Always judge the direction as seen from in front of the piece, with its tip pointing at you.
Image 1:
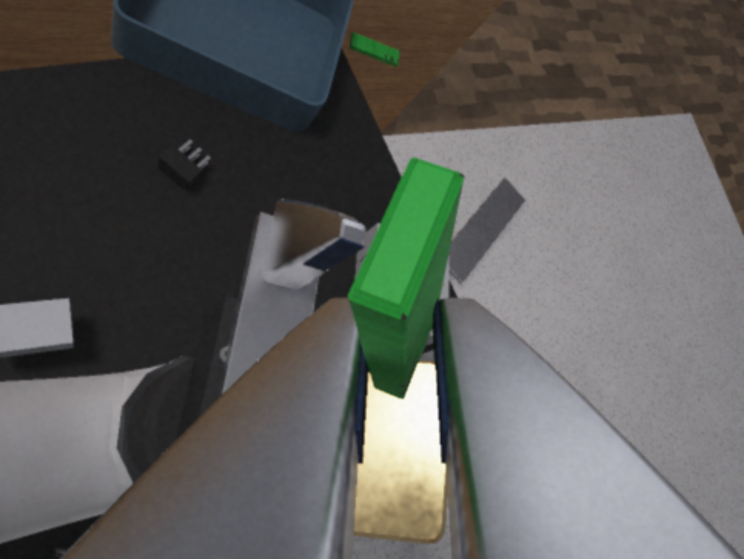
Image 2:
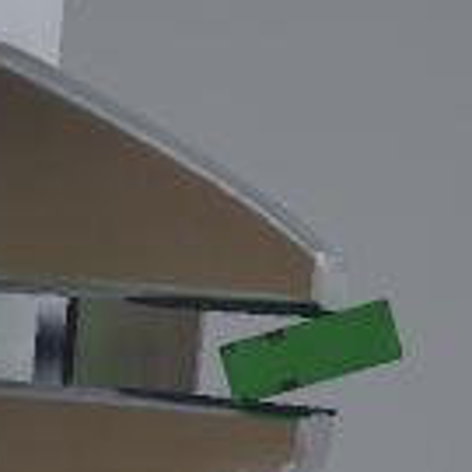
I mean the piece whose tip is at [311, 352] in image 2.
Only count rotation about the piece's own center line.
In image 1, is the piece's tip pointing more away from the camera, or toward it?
away
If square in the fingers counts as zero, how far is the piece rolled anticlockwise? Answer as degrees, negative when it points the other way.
21.6
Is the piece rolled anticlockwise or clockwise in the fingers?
anticlockwise
